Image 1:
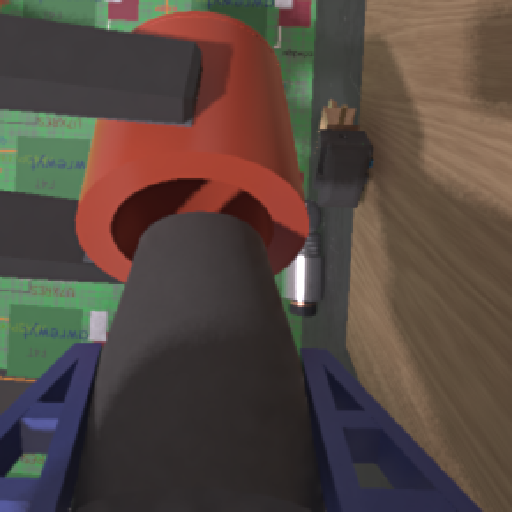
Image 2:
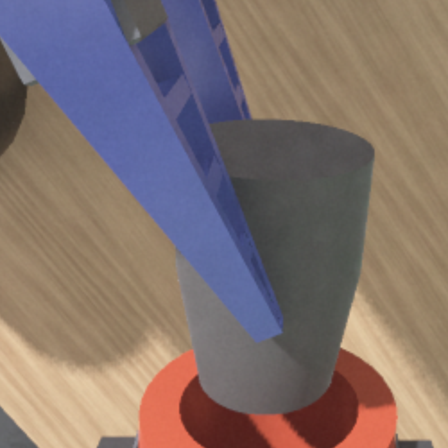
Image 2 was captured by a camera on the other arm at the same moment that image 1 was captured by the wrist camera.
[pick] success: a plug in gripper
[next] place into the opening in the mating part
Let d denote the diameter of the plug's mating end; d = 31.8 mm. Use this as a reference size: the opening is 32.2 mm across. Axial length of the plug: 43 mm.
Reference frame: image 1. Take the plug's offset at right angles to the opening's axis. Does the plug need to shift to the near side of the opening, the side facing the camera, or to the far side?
far
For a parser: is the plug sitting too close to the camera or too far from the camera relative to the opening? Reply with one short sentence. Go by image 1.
It is too close to the camera.
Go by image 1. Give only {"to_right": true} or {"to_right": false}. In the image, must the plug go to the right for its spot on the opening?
{"to_right": false}
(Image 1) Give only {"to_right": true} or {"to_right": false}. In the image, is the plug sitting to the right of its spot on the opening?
{"to_right": true}
